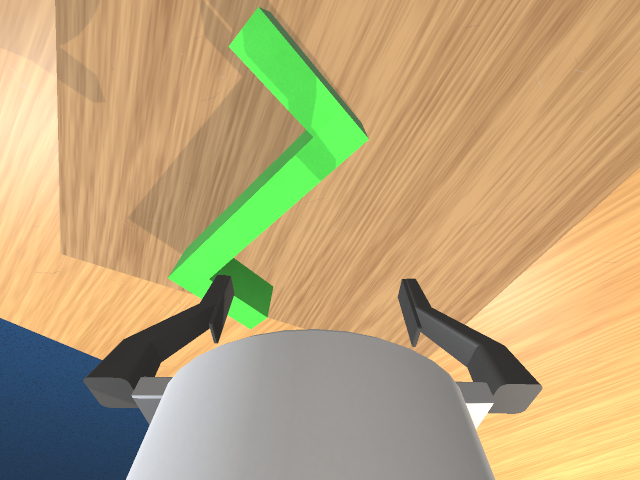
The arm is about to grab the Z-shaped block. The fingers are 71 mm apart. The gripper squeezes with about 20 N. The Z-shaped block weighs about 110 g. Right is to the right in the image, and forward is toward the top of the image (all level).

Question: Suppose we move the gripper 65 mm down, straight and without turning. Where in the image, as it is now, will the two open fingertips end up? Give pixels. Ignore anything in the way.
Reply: [259, 210] and [376, 213]

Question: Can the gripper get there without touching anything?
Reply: No

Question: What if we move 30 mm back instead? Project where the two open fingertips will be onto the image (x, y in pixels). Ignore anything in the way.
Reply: [243, 331] and [390, 333]

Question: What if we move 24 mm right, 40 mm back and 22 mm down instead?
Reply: [297, 310] and [423, 312]

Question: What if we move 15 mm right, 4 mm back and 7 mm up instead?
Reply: [267, 304] and [438, 307]

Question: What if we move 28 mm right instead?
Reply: [298, 284] and [465, 288]
